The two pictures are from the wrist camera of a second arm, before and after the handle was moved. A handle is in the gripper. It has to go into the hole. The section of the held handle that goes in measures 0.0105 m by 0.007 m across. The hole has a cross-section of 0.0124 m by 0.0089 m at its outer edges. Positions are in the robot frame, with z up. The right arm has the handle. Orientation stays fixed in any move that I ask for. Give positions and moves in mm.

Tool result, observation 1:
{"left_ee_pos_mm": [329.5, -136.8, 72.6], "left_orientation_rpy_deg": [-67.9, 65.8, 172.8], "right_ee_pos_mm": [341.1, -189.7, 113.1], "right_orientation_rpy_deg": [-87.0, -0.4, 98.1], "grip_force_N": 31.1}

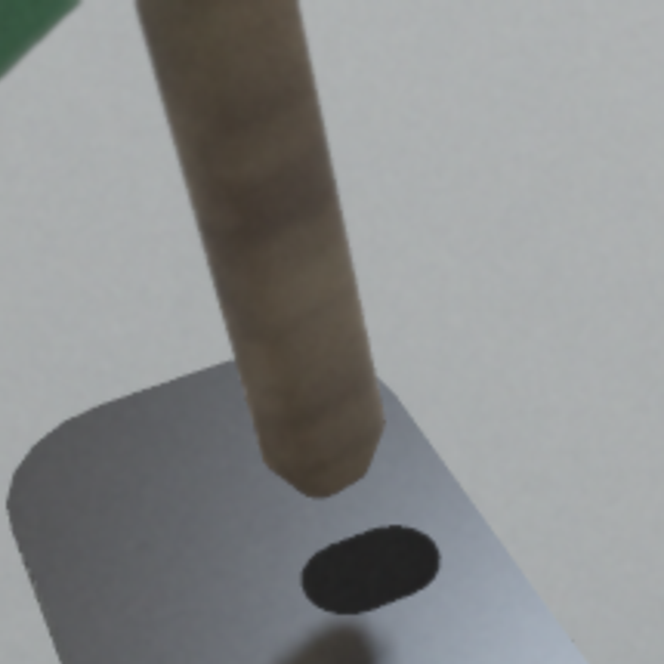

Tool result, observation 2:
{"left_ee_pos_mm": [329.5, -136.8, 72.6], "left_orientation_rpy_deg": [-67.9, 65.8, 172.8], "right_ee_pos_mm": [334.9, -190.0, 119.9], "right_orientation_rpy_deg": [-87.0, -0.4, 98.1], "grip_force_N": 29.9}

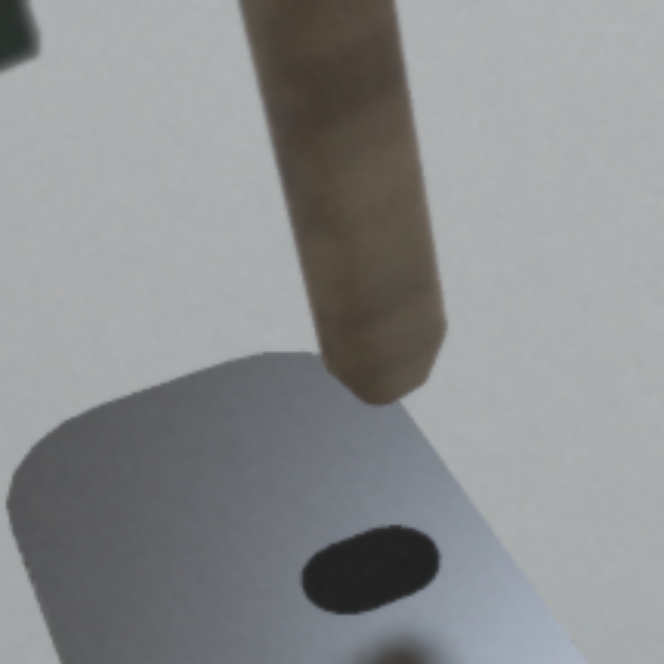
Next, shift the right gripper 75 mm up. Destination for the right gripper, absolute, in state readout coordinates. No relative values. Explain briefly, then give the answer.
Now at [334.9, -190.0, 119.9]
Move by [0.0, 0.0, 75.0]
x: 334.9 + 0.0 = 334.9
y: -190.0 + 0.0 = -190.0
z: 119.9 + 75.0 = 194.9
=> [334.9, -190.0, 194.9]
